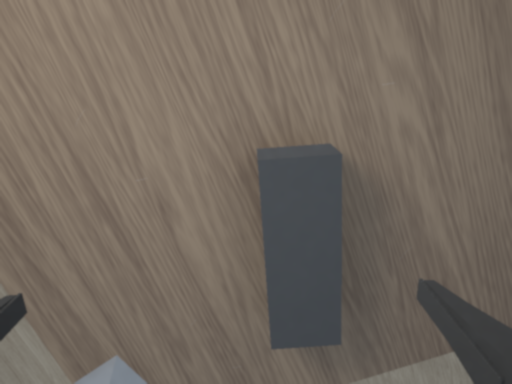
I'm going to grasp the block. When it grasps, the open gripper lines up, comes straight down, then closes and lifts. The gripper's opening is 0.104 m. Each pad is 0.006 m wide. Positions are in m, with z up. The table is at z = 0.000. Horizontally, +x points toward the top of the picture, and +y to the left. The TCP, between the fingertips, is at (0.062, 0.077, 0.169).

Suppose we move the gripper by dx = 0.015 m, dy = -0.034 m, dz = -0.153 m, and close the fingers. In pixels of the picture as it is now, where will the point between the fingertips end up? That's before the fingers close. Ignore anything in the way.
(290, 139)

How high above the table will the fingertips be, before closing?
0.016 m

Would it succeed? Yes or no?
No

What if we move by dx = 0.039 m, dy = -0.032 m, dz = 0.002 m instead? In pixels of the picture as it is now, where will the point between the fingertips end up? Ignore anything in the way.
(355, 152)

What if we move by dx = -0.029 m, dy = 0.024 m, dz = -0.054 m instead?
(177, 279)

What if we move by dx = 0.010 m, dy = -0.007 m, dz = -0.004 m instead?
(248, 253)

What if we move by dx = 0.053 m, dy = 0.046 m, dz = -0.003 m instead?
(8, 87)

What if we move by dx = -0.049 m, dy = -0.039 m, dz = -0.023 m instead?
(335, 373)

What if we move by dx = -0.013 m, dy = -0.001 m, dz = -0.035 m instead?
(232, 269)

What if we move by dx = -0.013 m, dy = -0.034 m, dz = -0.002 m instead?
(344, 329)

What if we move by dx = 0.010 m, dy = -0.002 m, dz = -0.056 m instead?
(236, 192)
